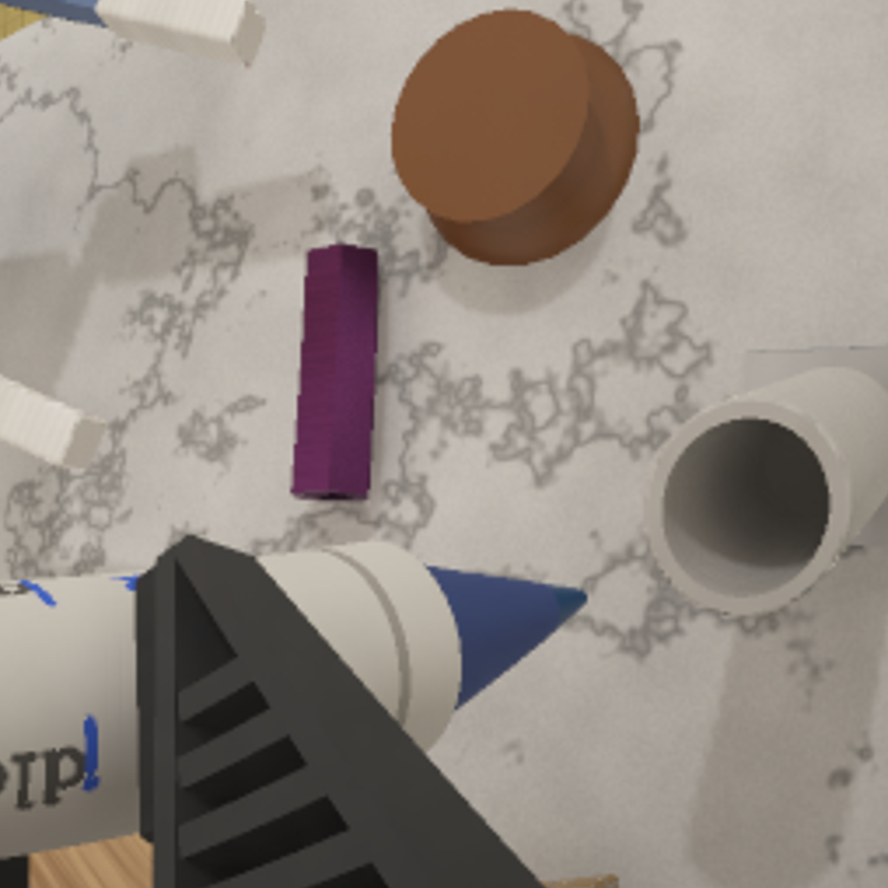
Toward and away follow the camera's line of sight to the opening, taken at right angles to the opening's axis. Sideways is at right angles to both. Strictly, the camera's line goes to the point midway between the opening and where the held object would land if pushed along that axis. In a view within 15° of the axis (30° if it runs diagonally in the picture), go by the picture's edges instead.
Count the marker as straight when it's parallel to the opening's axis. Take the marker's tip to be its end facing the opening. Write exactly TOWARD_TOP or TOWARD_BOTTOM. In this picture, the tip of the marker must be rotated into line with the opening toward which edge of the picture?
TOWARD_TOP
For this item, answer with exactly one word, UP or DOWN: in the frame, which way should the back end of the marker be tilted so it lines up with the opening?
DOWN
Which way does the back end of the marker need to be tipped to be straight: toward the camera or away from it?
The back end needs to be tipped toward the camera.
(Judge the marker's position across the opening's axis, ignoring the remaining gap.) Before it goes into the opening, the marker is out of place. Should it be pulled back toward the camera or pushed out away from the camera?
Pulled back
